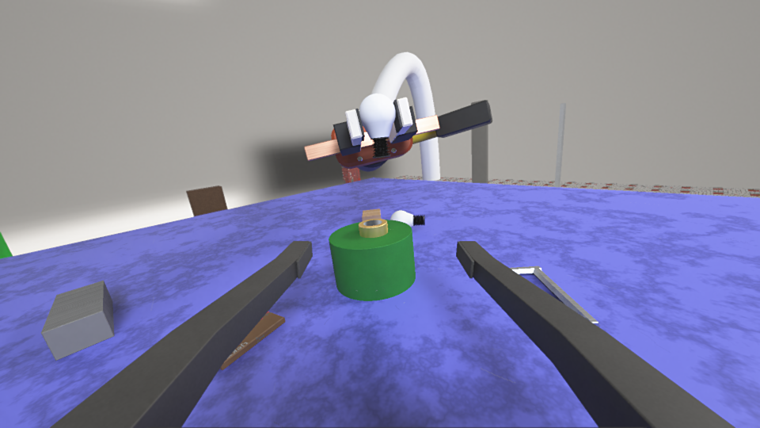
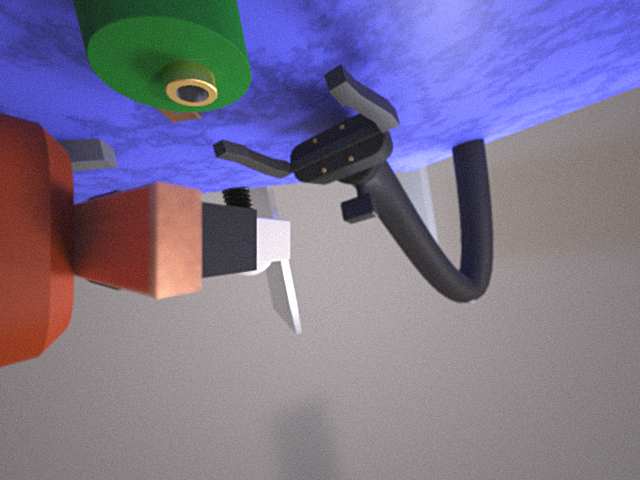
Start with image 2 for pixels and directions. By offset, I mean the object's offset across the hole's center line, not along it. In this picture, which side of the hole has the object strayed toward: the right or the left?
It has strayed toward the right.
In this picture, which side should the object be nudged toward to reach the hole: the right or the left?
It should be nudged toward the left.
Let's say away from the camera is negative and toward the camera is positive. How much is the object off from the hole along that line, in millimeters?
+7 mm
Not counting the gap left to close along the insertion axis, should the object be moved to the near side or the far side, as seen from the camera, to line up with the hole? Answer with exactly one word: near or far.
far
